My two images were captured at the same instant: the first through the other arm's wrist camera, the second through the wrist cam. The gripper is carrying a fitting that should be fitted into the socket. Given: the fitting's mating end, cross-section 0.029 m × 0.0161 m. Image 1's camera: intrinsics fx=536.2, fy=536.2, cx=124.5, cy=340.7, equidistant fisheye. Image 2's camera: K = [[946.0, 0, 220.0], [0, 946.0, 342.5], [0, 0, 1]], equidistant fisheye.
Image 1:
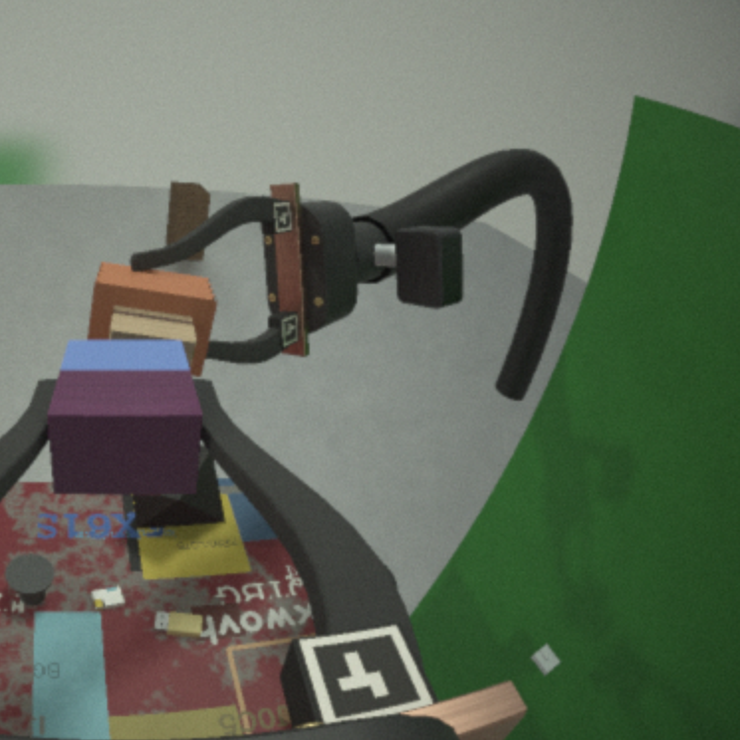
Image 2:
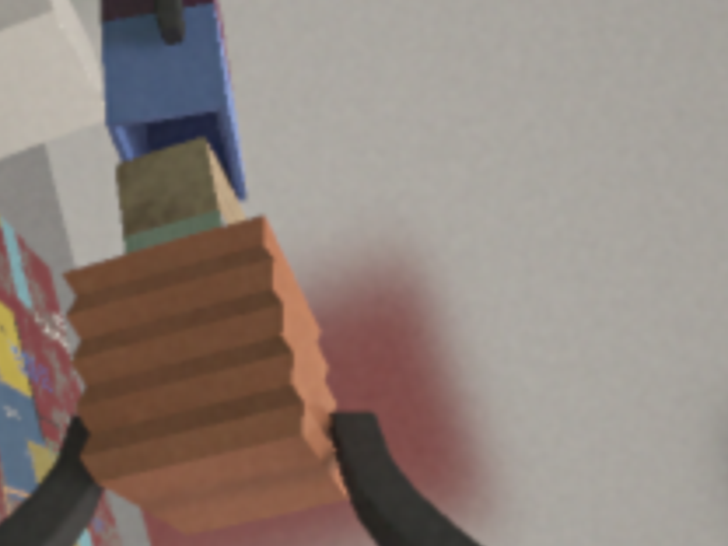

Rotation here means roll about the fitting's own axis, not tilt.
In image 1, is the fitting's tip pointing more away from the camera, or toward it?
toward
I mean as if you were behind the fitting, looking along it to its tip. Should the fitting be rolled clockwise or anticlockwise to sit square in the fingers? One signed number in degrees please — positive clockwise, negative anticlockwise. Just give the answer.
+15
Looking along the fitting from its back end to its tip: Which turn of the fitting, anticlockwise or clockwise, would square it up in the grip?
clockwise
